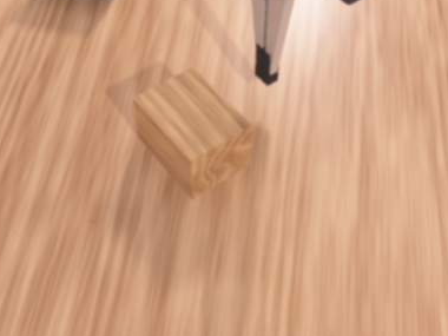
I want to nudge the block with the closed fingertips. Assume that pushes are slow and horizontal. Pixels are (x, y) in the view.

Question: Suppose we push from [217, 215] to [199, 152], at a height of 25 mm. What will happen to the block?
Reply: It slides along with almost no turn.

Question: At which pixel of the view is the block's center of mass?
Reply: [192, 131]

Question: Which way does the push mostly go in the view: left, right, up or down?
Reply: up
